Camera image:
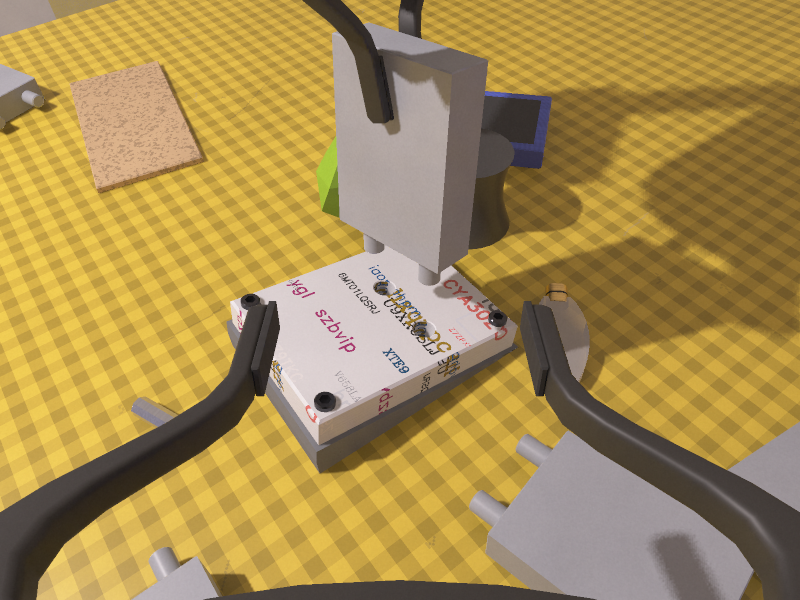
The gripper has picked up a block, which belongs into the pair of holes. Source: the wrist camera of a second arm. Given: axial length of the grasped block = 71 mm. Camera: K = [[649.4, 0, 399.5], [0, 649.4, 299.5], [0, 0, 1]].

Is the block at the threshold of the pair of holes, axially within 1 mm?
No
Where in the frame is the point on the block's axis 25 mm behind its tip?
[402, 198]
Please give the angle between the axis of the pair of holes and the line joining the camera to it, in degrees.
46 degrees
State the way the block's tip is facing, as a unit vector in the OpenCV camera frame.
[-0.02, 0.78, 0.63]
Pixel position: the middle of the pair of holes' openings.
[403, 307]
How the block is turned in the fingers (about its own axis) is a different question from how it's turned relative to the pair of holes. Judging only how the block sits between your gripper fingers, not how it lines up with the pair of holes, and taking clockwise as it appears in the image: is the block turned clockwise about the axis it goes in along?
Yes
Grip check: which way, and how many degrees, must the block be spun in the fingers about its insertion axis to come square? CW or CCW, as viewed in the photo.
CCW 12°
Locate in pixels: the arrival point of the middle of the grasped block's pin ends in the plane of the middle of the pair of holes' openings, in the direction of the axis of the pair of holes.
[394, 317]
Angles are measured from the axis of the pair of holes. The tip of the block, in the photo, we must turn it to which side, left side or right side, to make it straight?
left
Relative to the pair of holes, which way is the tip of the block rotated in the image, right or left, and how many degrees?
Right, 4 degrees
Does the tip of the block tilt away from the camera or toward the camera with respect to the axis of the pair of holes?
Toward
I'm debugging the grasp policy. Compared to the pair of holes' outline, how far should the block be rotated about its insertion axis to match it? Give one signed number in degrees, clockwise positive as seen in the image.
11°
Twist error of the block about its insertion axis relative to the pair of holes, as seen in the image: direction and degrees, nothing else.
counterclockwise 11°
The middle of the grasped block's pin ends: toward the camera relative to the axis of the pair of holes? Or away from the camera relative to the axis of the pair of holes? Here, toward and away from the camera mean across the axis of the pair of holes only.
Toward
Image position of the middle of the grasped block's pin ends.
[400, 264]
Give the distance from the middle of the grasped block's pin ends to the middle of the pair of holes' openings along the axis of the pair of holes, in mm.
25.4 mm
